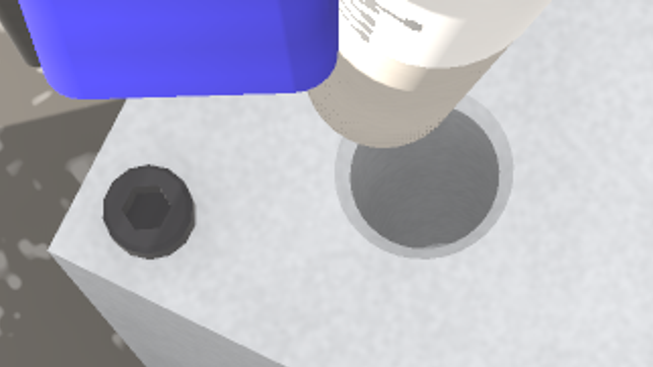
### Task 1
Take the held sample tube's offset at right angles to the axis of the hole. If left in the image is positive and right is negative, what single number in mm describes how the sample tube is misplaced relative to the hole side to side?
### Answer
+1.4 mm

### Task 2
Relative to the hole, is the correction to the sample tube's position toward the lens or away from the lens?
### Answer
Away from the lens

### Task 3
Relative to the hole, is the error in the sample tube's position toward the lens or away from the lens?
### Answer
Toward the lens

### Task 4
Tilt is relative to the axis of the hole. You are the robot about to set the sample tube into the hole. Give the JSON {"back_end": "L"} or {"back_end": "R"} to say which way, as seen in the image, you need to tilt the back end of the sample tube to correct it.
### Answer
{"back_end": "L"}

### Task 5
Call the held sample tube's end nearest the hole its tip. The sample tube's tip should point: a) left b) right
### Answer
b

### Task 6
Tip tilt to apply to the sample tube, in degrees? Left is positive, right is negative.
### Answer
-4°

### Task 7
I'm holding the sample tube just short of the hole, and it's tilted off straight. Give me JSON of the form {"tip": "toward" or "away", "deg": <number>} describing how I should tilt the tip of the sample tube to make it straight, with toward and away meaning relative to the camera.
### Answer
{"tip": "toward", "deg": 15}
